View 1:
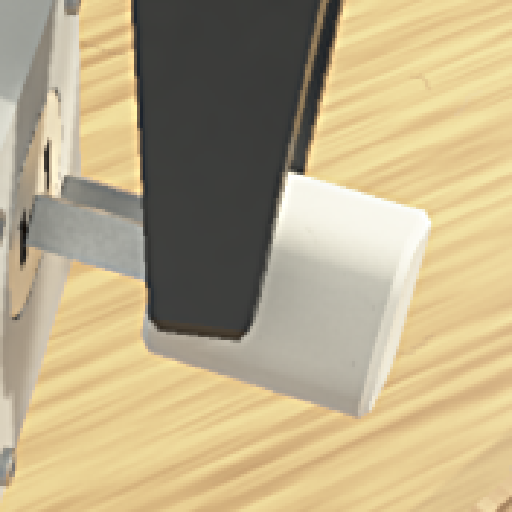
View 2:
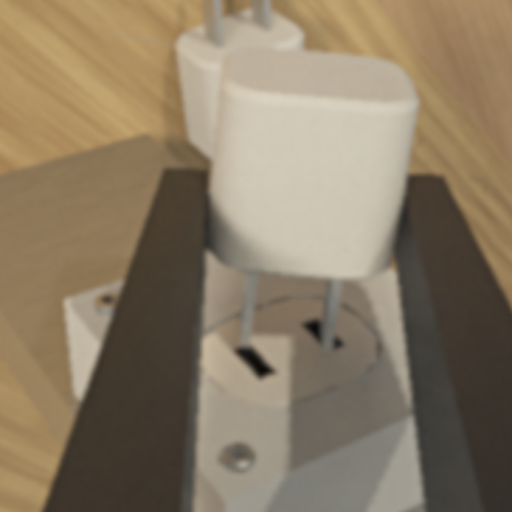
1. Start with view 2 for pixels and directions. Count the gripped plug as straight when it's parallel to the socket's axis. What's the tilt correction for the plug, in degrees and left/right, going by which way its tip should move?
5° right
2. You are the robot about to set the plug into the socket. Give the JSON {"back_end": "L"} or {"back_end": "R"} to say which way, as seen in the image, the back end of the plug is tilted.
{"back_end": "R"}
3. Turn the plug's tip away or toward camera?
away
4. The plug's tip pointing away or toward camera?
toward
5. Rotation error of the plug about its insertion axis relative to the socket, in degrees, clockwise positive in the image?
+32
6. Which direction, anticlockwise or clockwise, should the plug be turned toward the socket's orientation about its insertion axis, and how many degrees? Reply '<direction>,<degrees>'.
anticlockwise,32
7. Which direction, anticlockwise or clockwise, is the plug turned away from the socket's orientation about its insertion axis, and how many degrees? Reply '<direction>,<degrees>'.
clockwise,32
